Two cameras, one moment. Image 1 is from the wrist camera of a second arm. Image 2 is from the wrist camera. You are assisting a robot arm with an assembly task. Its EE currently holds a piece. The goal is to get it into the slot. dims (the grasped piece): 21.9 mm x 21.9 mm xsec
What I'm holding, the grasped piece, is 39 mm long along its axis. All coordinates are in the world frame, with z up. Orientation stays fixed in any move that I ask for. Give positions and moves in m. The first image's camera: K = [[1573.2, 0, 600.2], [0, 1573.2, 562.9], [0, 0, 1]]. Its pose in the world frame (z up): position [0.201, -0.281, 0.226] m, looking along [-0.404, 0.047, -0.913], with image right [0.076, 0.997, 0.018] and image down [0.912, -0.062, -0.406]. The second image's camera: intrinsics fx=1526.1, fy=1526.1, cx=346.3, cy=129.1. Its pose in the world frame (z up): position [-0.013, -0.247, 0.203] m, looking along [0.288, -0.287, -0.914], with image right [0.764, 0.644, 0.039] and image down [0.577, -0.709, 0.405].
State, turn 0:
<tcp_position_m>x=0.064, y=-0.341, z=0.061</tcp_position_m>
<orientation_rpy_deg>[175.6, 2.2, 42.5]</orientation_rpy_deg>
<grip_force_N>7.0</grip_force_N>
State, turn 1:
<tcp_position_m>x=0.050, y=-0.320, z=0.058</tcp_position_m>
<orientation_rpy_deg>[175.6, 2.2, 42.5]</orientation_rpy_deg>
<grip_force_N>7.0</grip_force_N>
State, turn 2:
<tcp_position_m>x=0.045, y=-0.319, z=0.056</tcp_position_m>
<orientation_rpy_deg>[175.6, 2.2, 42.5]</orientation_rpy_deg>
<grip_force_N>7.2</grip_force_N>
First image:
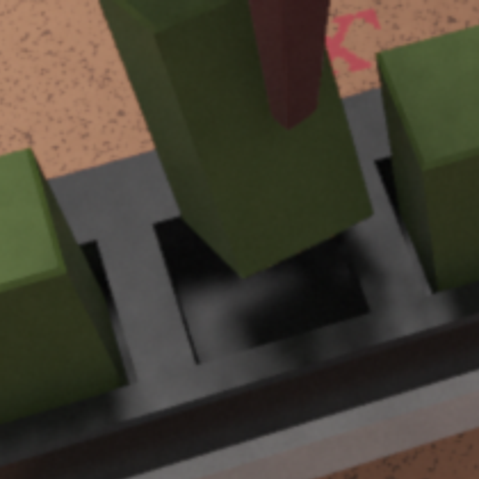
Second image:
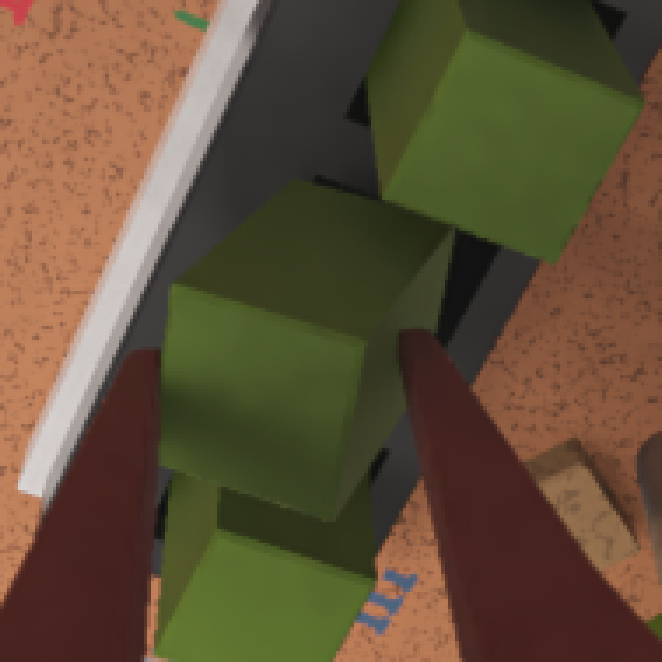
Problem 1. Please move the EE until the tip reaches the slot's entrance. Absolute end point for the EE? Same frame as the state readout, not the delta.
x=0.050, y=-0.323, z=0.051

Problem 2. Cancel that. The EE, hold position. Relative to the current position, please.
x=0.000, y=0.000, z=0.000
